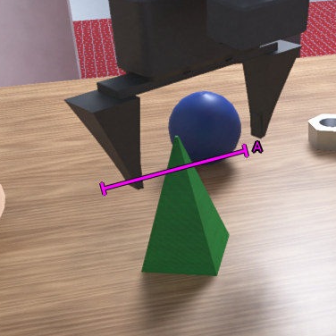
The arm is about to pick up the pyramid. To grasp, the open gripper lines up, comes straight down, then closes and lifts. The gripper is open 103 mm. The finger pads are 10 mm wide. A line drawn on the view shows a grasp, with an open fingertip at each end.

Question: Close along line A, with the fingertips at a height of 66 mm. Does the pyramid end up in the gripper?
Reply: Yes.
